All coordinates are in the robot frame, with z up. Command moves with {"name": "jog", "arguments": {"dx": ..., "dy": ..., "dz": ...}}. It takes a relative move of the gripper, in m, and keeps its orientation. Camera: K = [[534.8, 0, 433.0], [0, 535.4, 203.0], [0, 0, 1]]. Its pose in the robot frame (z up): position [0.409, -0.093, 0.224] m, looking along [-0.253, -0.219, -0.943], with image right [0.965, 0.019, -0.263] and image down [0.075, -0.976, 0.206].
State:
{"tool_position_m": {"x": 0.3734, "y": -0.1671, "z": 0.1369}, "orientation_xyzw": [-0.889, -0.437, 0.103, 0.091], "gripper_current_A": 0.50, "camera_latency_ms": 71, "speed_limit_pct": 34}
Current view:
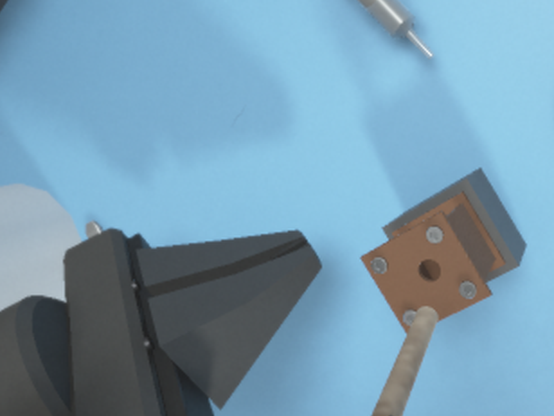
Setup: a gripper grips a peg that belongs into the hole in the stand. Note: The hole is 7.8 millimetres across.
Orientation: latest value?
[-0.889, -0.437, 0.103, 0.091]

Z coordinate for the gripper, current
0.1369 m

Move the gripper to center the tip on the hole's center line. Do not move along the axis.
{"name": "jog", "arguments": {"dx": -0.0063, "dy": 0.0041, "dz": 0.0000}}
